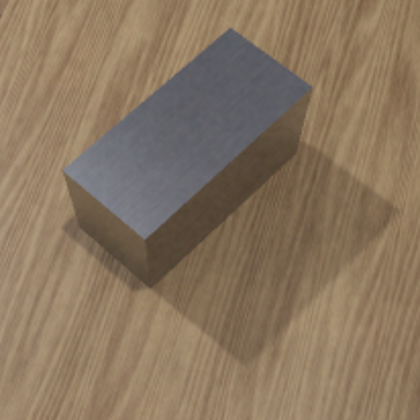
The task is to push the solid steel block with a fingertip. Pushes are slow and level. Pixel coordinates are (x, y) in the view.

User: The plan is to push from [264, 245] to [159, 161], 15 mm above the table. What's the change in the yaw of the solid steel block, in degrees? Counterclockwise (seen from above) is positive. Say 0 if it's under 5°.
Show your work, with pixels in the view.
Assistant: In the view, it goes mostly left.
The center of mass is at [189, 161].
The push's line passes below the center of mass.
Pushing left, below the center of mass, turns it clockwise.
Answer: -36
